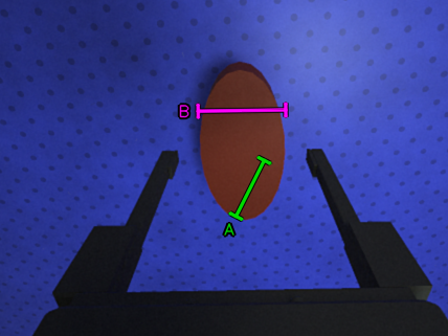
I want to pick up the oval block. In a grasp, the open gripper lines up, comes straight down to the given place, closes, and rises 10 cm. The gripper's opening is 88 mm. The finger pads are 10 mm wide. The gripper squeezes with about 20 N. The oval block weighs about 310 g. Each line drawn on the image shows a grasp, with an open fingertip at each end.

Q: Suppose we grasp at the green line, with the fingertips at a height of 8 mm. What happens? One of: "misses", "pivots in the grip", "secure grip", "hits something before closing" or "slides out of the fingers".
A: hits something before closing
